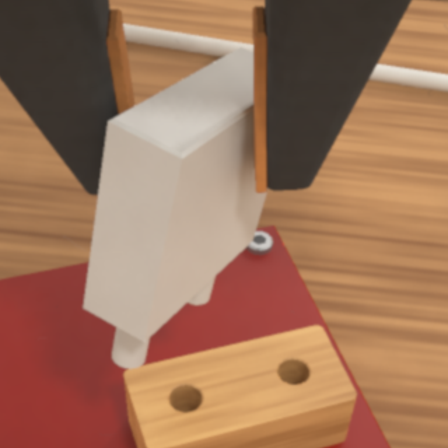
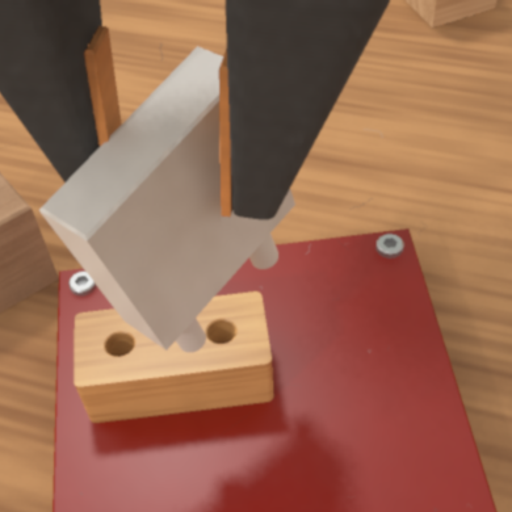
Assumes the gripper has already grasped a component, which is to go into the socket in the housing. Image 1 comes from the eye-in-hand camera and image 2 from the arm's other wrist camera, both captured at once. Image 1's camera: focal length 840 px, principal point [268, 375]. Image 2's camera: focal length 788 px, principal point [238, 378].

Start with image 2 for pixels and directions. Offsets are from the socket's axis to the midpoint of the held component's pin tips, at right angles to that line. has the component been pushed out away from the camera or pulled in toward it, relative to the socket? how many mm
pulled in toward the camera, 4.7 mm
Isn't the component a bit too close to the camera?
Yes
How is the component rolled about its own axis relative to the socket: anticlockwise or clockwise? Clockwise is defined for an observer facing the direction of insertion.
anticlockwise
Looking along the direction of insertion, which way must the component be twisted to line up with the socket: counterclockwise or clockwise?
clockwise
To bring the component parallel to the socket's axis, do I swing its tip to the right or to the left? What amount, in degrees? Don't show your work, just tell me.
left, 12.9°
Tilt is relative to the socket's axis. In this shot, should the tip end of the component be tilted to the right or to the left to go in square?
It should be tilted to the left.
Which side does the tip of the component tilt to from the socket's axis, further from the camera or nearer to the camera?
further
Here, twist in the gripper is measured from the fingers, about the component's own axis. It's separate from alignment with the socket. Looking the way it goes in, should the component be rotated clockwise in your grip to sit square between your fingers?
No
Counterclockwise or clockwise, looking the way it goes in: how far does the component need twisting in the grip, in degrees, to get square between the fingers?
counterclockwise, 29.9 degrees
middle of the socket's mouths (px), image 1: [240, 384]
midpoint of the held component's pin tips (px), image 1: [162, 327]
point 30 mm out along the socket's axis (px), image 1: [249, 251]
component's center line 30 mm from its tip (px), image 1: [201, 152]
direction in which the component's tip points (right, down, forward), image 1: [-0.25, 0.70, 0.67]
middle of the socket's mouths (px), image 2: [170, 337]
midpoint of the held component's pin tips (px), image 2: [230, 300]
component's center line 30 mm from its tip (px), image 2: [166, 179]
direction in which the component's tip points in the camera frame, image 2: [0.27, 0.45, 0.85]
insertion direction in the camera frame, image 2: [0.06, 0.55, 0.83]
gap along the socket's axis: 13.6 mm
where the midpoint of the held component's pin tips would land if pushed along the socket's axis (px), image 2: [235, 347]
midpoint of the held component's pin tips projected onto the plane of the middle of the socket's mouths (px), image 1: [165, 381]
